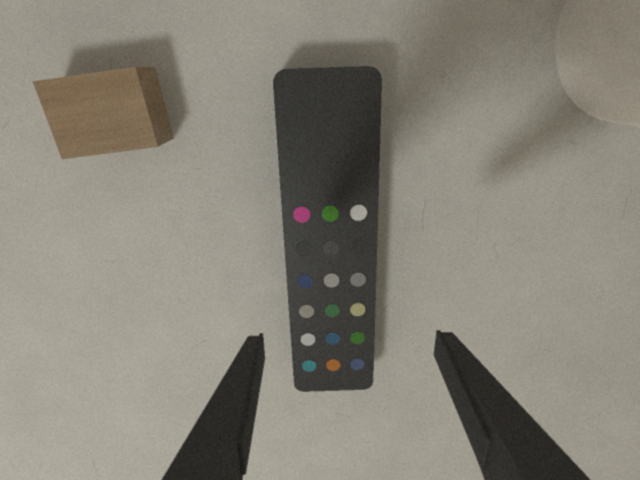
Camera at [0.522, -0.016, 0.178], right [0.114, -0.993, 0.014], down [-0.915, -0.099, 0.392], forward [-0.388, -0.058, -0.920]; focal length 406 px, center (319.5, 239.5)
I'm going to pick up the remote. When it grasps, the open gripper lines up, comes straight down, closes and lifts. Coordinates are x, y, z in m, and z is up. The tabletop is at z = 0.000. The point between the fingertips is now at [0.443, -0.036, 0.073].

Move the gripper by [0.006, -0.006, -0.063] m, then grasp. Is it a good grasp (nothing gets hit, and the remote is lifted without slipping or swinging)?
No.

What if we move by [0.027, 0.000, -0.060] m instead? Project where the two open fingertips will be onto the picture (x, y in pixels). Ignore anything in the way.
[284, 204] and [410, 202]

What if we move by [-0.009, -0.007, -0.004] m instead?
[286, 360] and [447, 357]

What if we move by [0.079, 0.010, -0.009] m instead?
[247, 74] and [454, 71]

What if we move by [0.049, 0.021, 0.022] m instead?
[168, 219] and [417, 215]

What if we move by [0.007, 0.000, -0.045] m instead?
[277, 263] and [408, 260]

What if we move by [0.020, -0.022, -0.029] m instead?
[336, 256] and [483, 254]

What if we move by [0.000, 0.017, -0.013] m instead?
[218, 317] and [375, 314]
